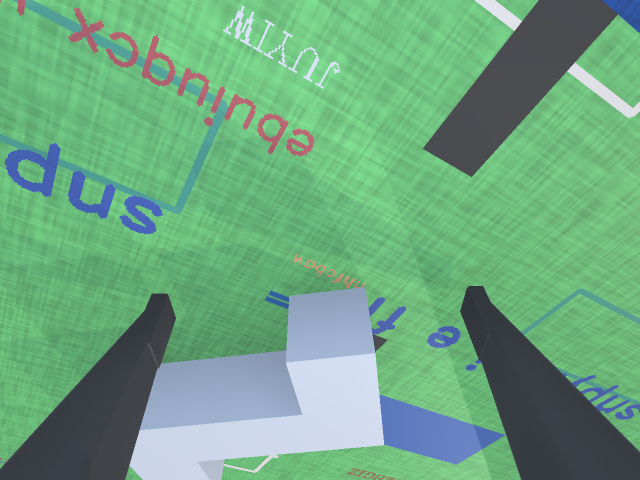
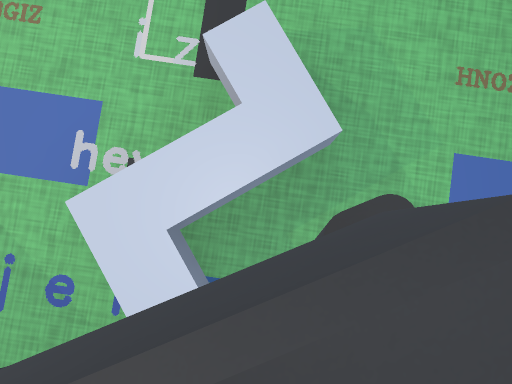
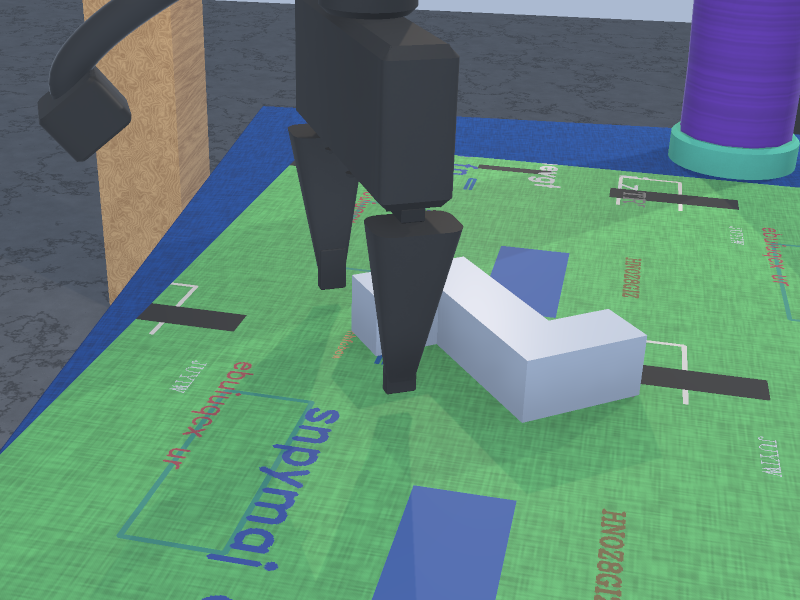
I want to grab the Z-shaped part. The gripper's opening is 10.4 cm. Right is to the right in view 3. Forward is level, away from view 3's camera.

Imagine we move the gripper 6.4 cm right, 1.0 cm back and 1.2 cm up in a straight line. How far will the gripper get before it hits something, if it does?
About 4.2 cm
